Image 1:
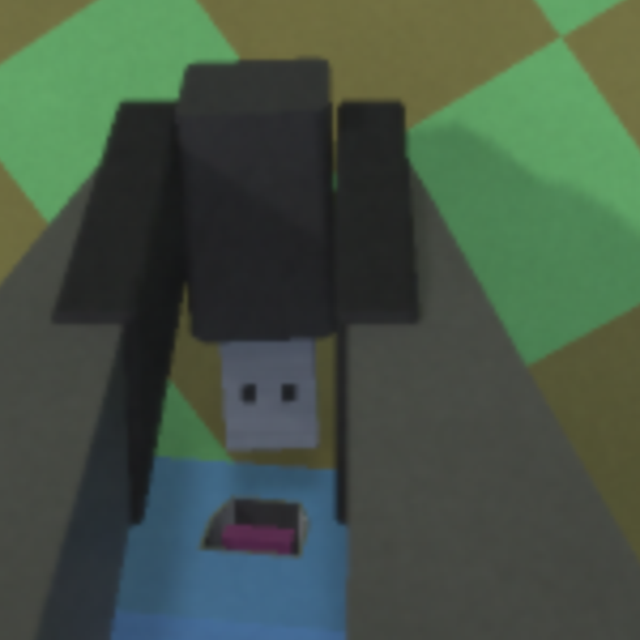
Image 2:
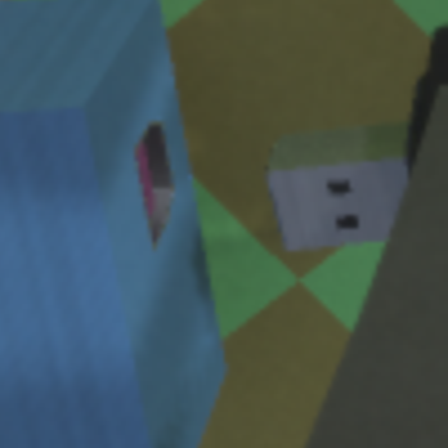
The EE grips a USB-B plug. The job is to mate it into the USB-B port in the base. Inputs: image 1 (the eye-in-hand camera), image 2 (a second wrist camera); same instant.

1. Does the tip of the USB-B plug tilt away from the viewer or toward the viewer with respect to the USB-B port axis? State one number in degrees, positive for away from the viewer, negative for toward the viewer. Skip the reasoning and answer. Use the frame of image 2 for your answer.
+1
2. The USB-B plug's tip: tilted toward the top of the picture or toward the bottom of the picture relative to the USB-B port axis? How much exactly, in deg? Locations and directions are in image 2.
Down, 2 degrees
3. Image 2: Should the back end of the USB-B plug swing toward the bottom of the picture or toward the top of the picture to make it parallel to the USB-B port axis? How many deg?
Down, 2 degrees
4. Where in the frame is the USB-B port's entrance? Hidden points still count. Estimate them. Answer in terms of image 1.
x=258, y=526
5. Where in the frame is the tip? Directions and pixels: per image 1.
x=274, y=428
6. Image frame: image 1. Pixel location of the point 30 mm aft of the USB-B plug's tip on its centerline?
x=256, y=117
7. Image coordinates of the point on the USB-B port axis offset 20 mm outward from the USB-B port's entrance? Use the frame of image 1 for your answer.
x=254, y=330
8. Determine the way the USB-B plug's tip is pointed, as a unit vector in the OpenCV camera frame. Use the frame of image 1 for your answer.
[0.04, 0.95, 0.31]
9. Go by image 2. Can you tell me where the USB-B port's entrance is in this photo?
x=155, y=177
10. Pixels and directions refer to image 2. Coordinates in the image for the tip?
x=281, y=186
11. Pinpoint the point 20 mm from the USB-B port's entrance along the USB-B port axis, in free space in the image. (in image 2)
x=393, y=160
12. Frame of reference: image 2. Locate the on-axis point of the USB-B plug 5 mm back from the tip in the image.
x=340, y=180
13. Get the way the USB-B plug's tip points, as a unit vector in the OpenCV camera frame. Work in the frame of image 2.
[-0.99, 0.11, 0.03]
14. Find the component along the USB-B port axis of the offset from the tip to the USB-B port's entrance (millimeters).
10.3 mm
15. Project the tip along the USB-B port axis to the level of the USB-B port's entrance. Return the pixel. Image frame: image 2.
x=159, y=194
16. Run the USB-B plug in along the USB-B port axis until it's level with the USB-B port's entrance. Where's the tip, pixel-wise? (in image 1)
x=275, y=527
